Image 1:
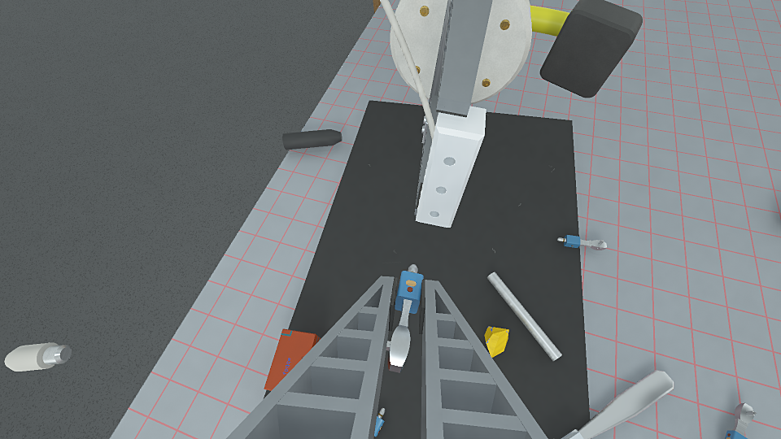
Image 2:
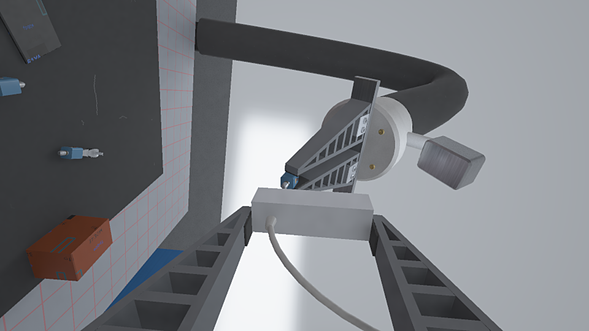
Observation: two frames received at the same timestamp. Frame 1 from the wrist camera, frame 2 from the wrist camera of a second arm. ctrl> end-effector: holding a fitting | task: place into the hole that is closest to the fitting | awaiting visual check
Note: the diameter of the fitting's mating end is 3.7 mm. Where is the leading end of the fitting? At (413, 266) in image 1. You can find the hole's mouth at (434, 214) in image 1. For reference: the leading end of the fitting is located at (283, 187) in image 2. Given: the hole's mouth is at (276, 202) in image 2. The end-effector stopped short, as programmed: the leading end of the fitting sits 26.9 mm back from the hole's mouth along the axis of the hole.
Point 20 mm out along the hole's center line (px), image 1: (428, 253)
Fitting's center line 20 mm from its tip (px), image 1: (405, 309)
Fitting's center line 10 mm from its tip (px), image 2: (288, 181)
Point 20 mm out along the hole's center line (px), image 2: (282, 185)
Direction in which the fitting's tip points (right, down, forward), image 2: [-0.28, 0.34, -0.90]
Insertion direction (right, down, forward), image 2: [-0.09, 0.37, -0.93]
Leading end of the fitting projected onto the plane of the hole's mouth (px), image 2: (276, 210)
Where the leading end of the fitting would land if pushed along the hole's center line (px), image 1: (423, 212)

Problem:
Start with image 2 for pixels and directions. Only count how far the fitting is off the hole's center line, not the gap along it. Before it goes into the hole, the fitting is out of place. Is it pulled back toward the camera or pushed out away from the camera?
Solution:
Pushed out

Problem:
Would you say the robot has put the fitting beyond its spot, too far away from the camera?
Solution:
Yes

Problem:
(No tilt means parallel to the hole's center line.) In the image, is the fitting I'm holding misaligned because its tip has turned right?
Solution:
No

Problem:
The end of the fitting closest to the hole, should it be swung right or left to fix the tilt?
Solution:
It should be swung right.
